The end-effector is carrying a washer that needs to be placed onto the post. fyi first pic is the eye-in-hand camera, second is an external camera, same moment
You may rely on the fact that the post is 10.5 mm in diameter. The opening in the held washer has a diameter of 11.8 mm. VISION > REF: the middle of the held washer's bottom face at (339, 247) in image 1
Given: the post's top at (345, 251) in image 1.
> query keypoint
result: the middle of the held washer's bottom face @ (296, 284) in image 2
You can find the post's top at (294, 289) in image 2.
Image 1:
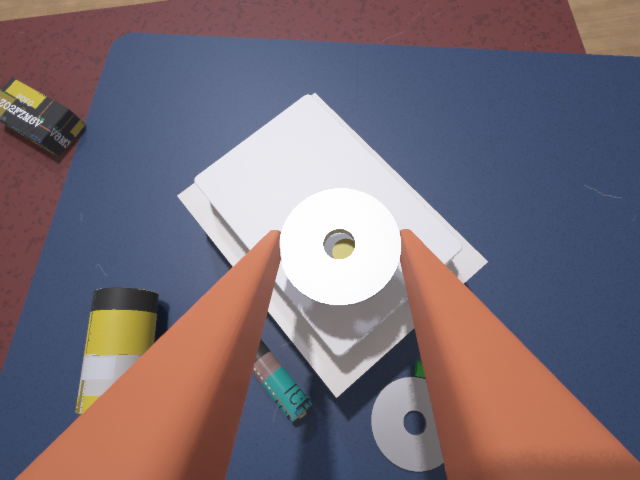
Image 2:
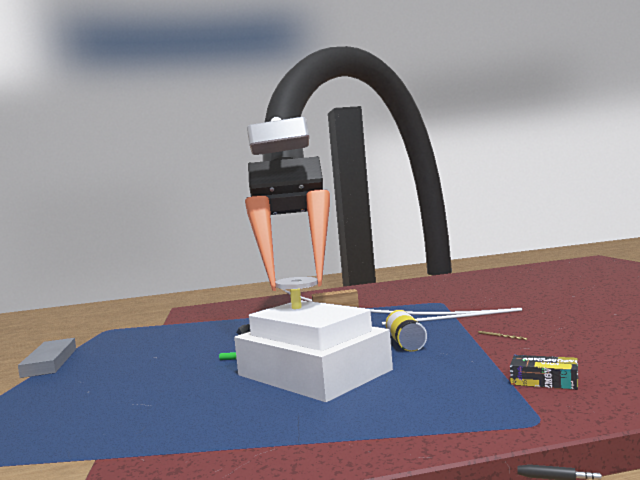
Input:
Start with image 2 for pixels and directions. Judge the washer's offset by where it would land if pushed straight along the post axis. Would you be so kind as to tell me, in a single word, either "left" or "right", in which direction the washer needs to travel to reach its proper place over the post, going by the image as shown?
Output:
left
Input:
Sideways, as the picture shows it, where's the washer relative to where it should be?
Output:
Too far right
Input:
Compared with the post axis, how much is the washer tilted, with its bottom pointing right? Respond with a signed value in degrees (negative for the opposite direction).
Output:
-2
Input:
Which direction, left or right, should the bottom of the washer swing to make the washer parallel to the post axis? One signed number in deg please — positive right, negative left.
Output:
2
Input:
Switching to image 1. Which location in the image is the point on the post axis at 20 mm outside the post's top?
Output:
(345, 235)
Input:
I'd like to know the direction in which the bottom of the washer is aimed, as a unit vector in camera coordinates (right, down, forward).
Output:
[0.10, 0.30, 0.95]
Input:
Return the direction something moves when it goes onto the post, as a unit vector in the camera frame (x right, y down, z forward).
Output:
[0.07, 0.30, 0.95]
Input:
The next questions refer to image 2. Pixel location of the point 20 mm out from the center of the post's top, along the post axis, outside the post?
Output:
(293, 270)
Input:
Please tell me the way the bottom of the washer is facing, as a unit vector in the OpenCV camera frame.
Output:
[0.06, 0.99, 0.09]
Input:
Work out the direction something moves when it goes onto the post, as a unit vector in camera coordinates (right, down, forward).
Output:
[0.09, 0.99, 0.09]
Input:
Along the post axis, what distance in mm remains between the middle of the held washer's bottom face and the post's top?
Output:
4.7 mm
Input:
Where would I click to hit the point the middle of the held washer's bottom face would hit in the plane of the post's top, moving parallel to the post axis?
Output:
(297, 289)
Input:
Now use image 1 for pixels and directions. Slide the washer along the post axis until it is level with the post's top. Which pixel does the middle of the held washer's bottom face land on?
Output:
(340, 251)
